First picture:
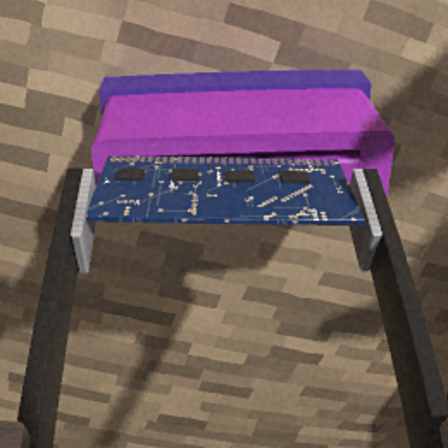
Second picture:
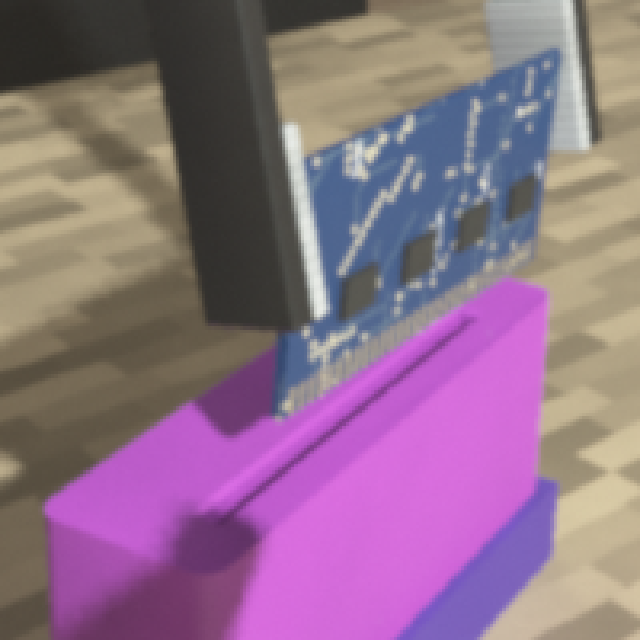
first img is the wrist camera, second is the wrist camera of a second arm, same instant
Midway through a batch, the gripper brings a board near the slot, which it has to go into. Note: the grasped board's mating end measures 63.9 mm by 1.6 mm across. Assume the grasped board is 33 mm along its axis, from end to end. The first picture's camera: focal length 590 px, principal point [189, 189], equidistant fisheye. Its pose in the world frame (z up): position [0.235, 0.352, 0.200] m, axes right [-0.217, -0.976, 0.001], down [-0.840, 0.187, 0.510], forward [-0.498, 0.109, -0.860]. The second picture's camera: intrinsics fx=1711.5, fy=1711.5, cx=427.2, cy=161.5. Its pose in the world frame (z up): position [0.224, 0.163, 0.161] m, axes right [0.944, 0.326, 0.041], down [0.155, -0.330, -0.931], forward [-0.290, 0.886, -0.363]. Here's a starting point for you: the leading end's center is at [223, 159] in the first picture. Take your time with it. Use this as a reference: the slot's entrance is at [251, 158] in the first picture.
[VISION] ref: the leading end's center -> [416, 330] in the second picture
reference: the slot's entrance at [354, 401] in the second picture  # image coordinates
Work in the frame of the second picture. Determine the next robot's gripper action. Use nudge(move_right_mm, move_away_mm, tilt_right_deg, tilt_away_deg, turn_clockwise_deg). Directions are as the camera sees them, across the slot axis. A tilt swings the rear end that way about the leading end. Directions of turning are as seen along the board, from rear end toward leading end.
nudge(-8.0, -5.3, -4, 0, -2)
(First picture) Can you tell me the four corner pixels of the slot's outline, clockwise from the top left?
[138, 158], [360, 150], [359, 160], [139, 167]
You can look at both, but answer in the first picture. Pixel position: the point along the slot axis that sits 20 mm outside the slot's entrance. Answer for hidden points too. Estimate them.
[258, 194]
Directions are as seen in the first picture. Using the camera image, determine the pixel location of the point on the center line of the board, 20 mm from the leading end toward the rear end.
[224, 194]
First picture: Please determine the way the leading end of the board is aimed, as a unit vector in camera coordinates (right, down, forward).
[0.03, -0.46, 0.89]
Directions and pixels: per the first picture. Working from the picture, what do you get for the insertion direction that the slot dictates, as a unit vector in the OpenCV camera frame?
[0.00, -0.51, 0.86]
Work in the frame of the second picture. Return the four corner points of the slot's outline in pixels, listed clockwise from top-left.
[198, 512], [460, 307], [478, 313], [220, 520]
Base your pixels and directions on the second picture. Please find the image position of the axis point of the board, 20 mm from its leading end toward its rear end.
[432, 193]
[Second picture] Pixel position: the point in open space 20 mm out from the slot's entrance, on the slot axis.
[358, 264]
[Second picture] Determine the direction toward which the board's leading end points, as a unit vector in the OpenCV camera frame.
[-0.11, 0.93, 0.36]
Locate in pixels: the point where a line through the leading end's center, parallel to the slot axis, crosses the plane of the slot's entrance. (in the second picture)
[414, 383]
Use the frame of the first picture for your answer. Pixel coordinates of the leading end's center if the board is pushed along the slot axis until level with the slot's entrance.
[221, 146]
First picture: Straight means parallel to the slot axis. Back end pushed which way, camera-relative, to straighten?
Away from the camera.
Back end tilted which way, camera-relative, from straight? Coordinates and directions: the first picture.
Toward the camera.
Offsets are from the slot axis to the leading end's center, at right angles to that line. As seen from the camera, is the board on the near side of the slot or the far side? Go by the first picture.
near
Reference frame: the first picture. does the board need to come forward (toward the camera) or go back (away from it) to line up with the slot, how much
back, 5.4 mm
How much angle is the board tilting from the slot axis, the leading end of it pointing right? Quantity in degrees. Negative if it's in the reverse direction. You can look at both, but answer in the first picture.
1.4
